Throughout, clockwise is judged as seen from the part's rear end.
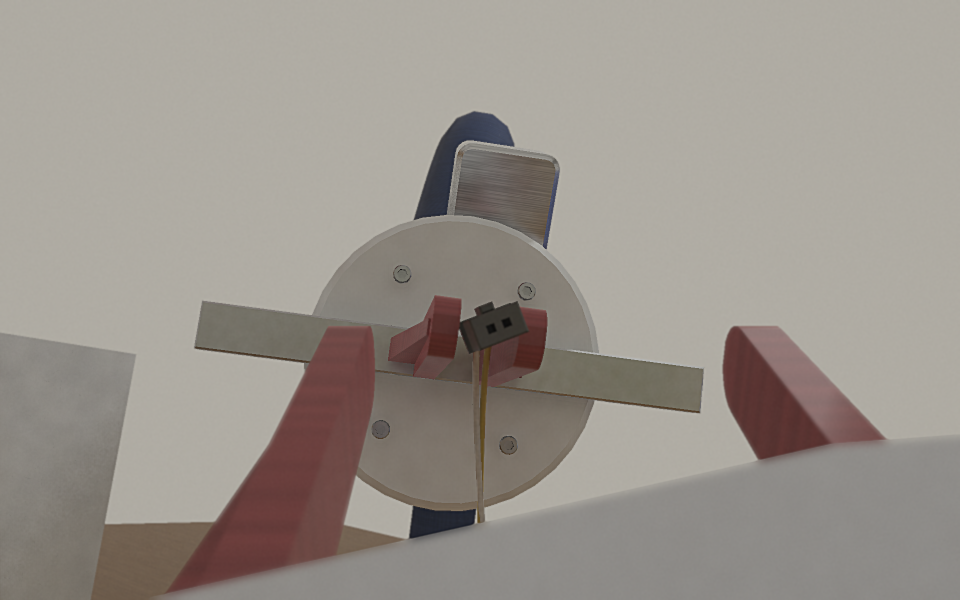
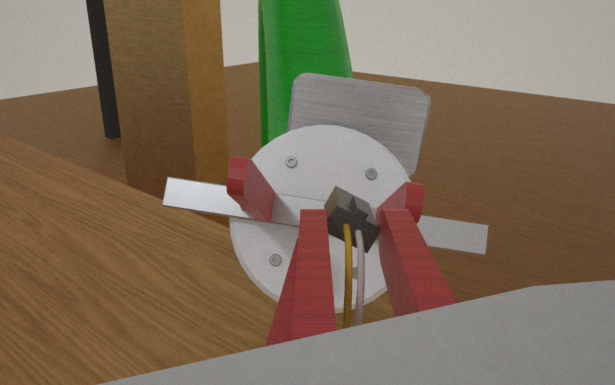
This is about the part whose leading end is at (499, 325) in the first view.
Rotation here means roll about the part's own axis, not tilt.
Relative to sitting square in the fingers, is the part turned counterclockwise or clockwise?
clockwise
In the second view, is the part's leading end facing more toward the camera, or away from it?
away
